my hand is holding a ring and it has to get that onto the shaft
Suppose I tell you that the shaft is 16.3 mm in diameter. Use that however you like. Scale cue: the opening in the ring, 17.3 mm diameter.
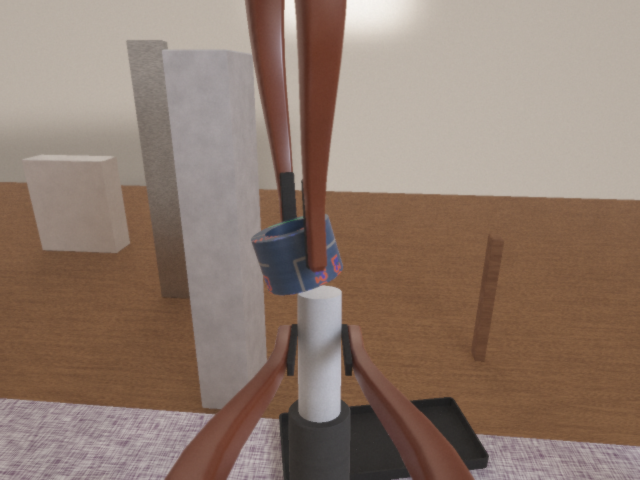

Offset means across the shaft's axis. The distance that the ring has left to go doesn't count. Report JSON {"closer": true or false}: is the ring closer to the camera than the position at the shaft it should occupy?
{"closer": true}

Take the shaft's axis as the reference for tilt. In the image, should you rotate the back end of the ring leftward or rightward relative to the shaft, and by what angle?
Rightward, 16°

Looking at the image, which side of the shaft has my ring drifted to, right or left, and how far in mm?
Left, 5 mm

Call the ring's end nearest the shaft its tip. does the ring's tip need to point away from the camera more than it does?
no
